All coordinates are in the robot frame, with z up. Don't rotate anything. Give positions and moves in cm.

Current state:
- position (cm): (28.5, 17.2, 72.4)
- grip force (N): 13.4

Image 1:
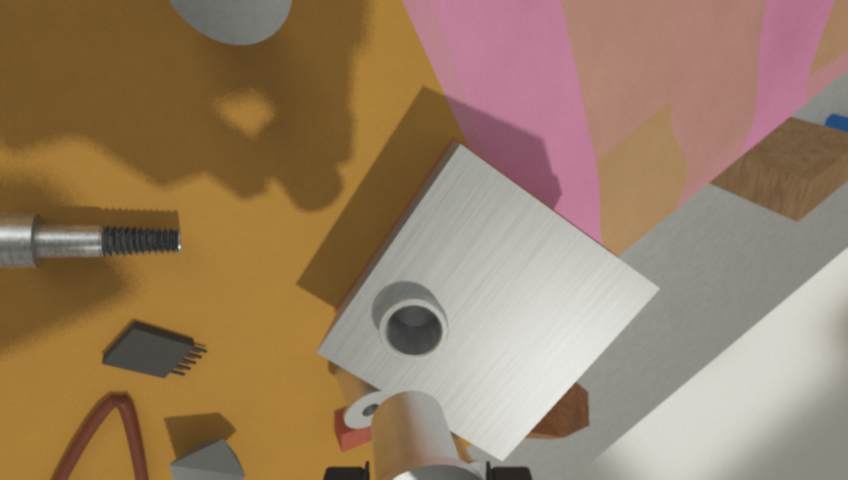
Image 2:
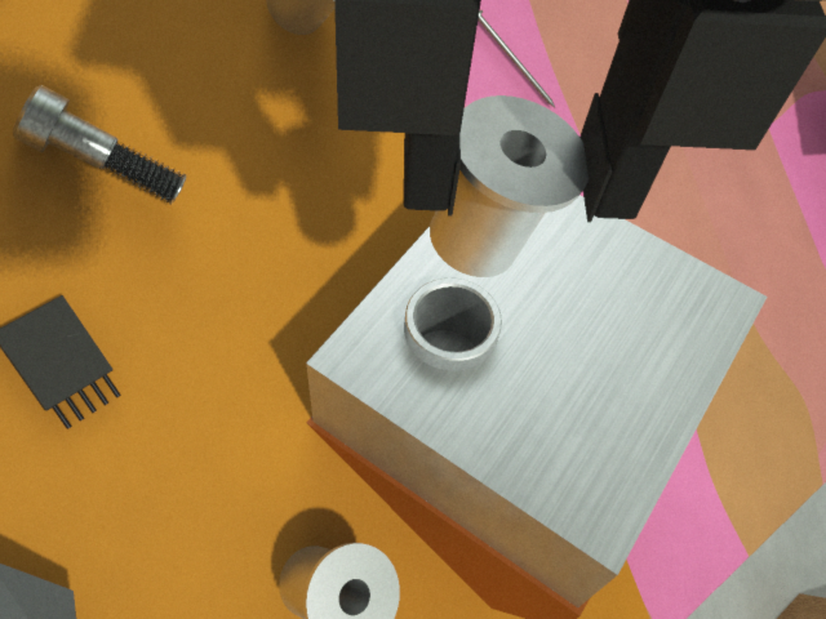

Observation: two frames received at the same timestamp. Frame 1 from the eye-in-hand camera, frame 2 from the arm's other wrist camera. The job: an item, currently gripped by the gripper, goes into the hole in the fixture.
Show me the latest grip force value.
13.4 N
